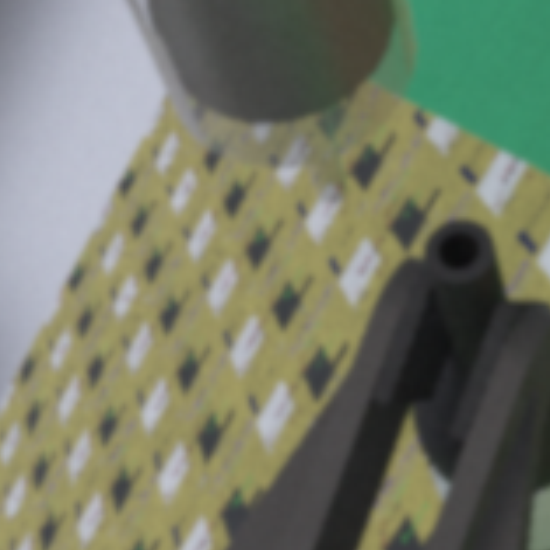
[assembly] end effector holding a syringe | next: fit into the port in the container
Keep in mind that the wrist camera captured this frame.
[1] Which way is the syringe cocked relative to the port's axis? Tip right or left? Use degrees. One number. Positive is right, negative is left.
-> -2
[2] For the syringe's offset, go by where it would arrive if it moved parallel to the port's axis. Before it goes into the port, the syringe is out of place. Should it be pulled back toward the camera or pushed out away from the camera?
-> Pulled back
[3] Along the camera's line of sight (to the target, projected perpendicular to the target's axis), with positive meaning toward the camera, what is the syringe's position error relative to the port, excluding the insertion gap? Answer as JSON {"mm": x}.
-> {"mm": -2.9}
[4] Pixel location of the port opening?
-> (458, 250)
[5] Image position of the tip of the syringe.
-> (332, 190)
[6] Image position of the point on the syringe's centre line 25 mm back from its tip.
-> (284, 40)
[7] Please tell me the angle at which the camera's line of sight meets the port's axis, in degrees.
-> 29°
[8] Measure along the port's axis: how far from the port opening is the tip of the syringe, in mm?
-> 14.2 mm
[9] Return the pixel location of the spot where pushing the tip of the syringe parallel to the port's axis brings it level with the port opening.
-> (359, 258)
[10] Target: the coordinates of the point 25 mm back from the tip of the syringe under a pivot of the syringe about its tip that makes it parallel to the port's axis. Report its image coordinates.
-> (273, 41)
